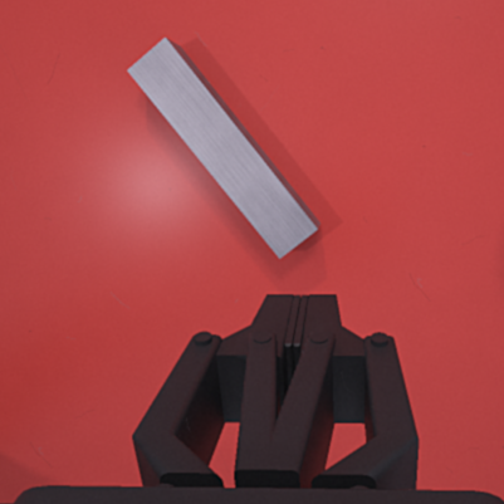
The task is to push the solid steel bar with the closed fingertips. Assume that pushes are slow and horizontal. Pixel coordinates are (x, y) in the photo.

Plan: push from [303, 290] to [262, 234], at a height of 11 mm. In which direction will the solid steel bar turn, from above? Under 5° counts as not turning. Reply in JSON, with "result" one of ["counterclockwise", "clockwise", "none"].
{"result": "none"}
